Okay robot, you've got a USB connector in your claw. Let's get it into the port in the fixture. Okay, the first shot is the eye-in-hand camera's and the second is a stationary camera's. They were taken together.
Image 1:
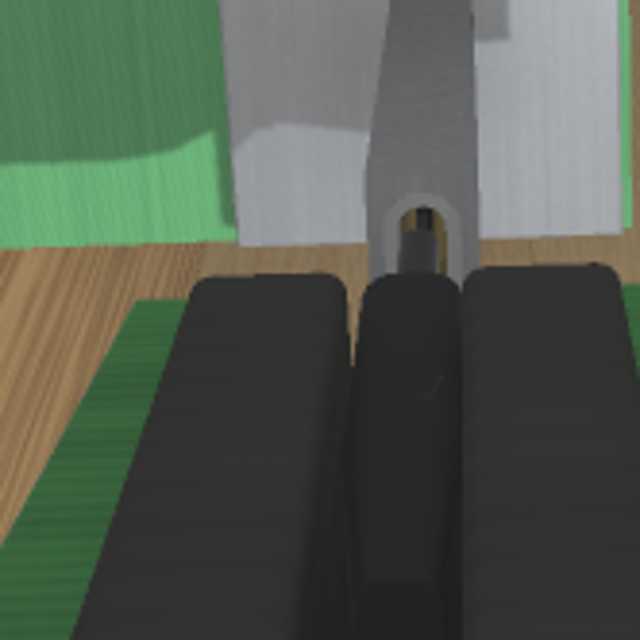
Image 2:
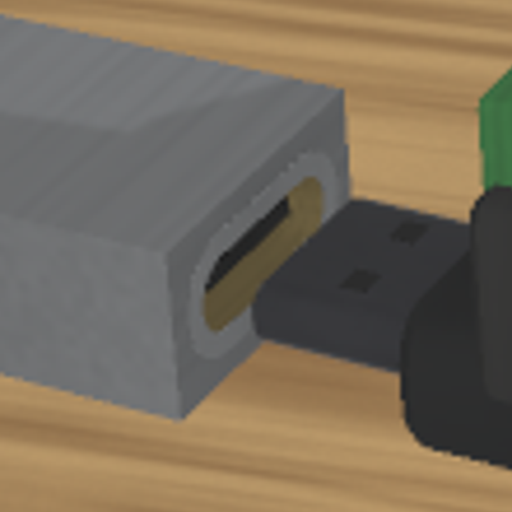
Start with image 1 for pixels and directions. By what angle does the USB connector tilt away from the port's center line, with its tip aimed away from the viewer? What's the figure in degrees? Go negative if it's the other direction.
0
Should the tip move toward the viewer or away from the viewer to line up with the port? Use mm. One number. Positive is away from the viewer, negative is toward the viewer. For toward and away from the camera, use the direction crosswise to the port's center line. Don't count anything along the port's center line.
0.0
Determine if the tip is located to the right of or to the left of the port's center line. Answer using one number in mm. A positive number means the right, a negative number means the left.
-0.2
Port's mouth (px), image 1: [424, 269]
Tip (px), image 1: [420, 286]
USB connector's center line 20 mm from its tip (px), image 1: [405, 561]
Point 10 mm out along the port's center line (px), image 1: [418, 381]
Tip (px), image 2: [305, 266]
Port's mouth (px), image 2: [263, 253]
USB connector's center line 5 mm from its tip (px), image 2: [429, 296]
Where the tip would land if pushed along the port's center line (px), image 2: [263, 256]
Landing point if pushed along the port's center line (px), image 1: [421, 269]
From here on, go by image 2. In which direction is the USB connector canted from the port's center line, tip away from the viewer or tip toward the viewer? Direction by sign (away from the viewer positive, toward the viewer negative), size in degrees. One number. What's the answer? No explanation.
0
